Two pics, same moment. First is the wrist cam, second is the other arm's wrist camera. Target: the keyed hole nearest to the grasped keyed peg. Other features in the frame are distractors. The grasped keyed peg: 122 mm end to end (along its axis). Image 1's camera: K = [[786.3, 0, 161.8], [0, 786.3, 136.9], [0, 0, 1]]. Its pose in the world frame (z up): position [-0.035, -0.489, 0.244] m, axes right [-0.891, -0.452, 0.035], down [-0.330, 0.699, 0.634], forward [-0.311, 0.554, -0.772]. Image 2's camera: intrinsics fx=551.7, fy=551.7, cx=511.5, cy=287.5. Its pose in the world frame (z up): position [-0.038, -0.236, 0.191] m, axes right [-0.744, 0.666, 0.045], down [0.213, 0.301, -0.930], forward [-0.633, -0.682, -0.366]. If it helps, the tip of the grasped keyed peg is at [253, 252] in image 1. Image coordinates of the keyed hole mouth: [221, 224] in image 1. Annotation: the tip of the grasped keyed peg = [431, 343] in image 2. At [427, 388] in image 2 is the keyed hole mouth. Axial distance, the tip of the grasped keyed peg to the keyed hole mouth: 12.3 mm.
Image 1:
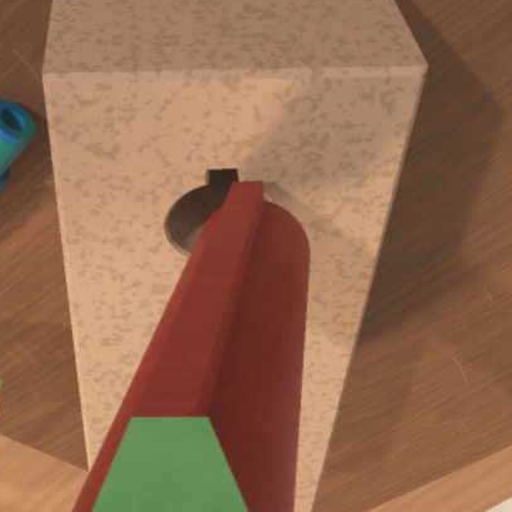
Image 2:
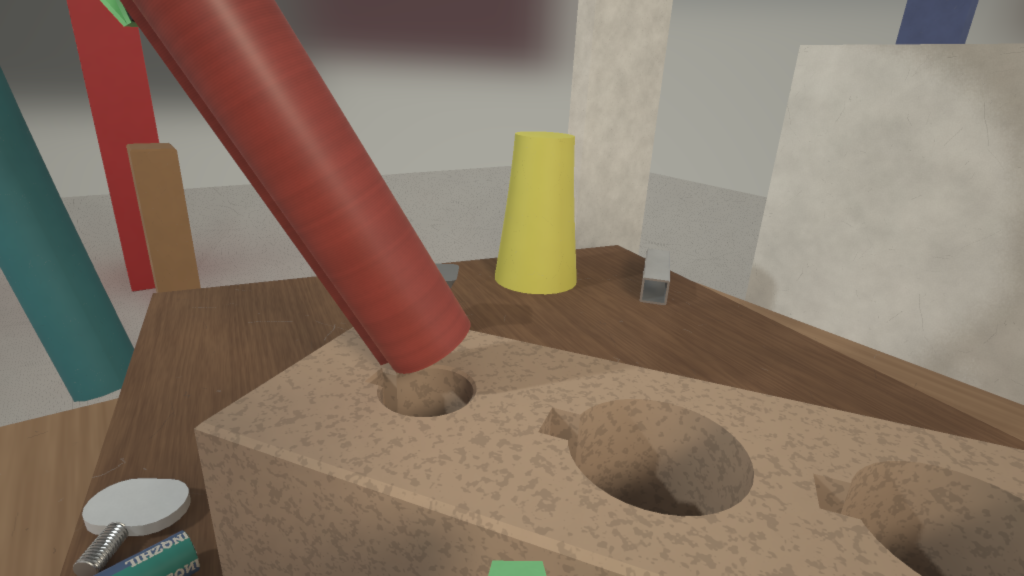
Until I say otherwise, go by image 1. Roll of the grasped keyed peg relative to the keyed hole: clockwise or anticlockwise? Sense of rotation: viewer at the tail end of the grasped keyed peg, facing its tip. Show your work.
Across its tip, its midline runs from [198, 253] to [309, 251]
Matched to the keyed hole, that would run from [198, 246] to [309, 258]
So it's rolled about 8° anticlockwise
Answer: anticlockwise

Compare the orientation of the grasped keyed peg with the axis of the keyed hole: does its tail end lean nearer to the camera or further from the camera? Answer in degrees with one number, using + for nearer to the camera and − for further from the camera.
28

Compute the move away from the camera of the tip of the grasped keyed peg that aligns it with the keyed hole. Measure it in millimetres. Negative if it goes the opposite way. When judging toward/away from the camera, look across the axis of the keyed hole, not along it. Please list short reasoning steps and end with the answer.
Image 1: tip at [253, 252], keyed hole at [221, 224]
Image 2: tip at [431, 343], keyed hole at [427, 388]
Let g be the gap along the axis, d the offset away from image 1's camera, and s the offset to the right in image 1
s ≈ 7.1 mm
In image 1 it looks 7.9 mm out along the axis: 0.72 g + 0.69 d - 0.02 s = 7.9
In image 2 it looks 14.1 mm out along the axis: 0.85 g - 0.18 d + 0.49 s = 14.1
Solving: g = 12.3 mm, d = -1.1 mm
Answer: 1.1

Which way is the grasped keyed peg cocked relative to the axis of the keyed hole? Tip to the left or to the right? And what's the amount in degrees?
9° right
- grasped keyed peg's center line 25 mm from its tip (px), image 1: [243, 292]
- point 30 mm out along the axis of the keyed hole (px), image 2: [426, 301]
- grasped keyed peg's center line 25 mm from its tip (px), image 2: [389, 280]
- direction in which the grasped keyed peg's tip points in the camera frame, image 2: [0.45, 0.81, 0.38]
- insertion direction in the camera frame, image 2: [-0.05, 0.93, 0.37]
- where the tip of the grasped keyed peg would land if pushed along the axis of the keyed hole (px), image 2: [431, 376]
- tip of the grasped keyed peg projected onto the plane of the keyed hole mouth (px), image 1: [247, 217]

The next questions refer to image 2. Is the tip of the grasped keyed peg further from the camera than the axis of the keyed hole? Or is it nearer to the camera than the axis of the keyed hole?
further
